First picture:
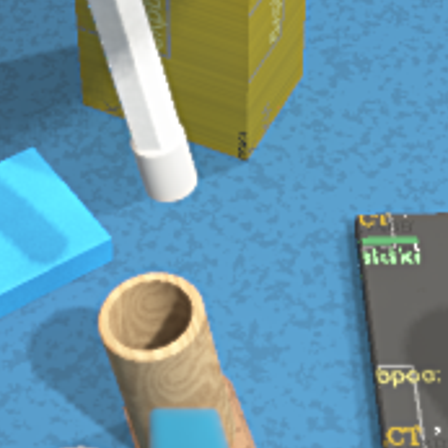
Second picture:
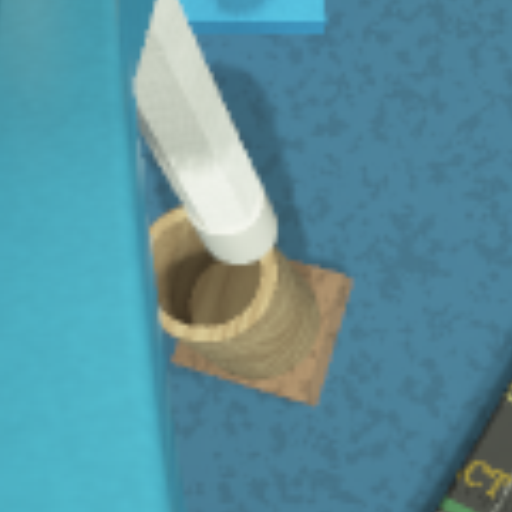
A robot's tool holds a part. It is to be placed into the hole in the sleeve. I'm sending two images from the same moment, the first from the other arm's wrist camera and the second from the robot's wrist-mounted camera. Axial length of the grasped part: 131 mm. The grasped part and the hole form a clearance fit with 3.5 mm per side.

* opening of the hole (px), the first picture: (150, 314)
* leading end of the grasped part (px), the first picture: (172, 187)
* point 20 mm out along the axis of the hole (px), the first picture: (130, 250)
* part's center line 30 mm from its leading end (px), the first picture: (133, 60)
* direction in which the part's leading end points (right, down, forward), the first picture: [0.24, 0.76, 0.61]
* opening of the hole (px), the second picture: (203, 270)
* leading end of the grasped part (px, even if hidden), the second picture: (240, 231)
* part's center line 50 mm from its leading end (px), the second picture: (156, 68)
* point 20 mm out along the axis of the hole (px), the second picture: (171, 241)
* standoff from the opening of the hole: 30.1 mm
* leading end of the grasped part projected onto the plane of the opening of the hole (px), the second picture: (280, 275)
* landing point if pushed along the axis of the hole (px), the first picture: (199, 287)
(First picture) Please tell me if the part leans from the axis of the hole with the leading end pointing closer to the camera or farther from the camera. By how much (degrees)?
closer, 7°
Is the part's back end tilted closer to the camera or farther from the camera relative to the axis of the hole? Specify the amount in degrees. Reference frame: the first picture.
farther, 7°
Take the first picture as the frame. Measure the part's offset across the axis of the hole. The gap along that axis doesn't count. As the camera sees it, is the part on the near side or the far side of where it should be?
the far side
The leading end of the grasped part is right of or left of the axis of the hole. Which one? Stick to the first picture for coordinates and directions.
right
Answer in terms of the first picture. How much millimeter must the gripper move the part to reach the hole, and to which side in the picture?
10.5 mm to the left
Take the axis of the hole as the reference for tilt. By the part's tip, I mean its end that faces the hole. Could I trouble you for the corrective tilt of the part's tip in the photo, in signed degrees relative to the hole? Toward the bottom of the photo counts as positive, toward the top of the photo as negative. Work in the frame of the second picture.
-7°
